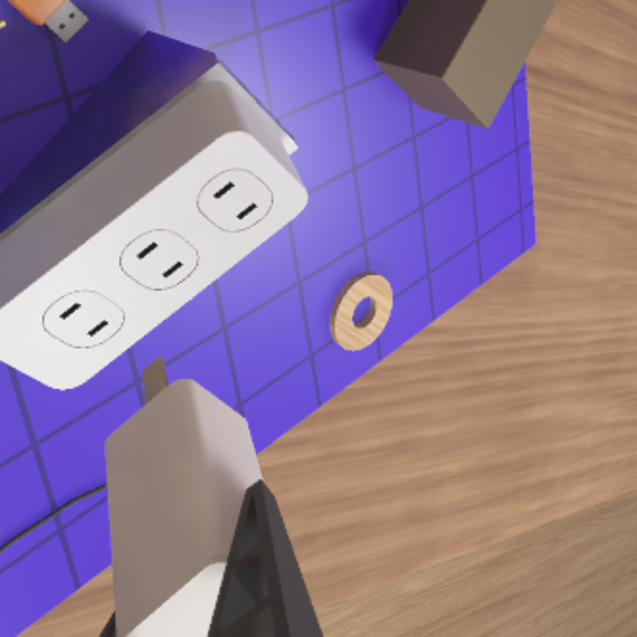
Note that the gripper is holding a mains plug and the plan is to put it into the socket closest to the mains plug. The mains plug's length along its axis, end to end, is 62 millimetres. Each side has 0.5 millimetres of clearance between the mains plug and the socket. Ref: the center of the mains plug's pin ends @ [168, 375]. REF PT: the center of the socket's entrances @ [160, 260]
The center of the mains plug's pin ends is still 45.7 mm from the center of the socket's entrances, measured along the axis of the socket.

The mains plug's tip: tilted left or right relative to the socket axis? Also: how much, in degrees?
0°
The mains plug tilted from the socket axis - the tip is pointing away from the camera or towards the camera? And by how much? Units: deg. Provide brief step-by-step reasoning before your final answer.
Tip at [168, 375]
50 mm back along its center line: [200, 561]
If it were straight, that would be at [204, 576]
The difference has a component of 14.5 px towards the camera
At about 2.67 px/mm, that's 14.5 / 2.67 = 5.4 mm
Its back end leans asin(5.4 / 50) = 6° that way, so its tip points away from the camera
So: 6° away
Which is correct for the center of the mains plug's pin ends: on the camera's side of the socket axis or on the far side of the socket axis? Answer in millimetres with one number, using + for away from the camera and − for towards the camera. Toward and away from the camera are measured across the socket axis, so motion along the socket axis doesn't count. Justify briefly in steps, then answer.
Tip at [168, 375], socket at [160, 260]
Gap along the axis ≈ 45.7 mm
Pushed straight in, it lands at [146, 254]
Its miss has a component of 8.9 px towards the camera
Scale that way ≈ 2.34 px/mm
Offset = 8.9 / 2.34 = 3.8 mm
So: -3.8
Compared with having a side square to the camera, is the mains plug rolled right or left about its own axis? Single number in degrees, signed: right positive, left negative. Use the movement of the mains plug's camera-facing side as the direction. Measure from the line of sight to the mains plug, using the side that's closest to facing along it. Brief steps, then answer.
Across its tip, its midline runs from [159, 382] to [177, 367]
Square to the camera, that would run from [156, 378] to [180, 371]
So it's rolled about 33° left
So: -33
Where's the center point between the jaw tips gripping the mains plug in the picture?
[204, 537]
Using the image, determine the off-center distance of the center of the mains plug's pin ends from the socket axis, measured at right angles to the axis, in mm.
5.3
